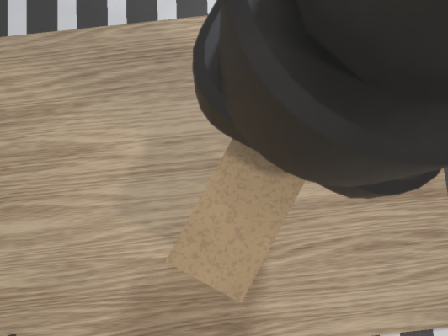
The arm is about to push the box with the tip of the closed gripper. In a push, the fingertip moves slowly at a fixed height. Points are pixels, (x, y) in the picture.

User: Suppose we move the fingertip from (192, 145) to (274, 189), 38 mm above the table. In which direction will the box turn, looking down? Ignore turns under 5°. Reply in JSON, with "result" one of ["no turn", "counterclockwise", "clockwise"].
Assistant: {"result": "clockwise"}
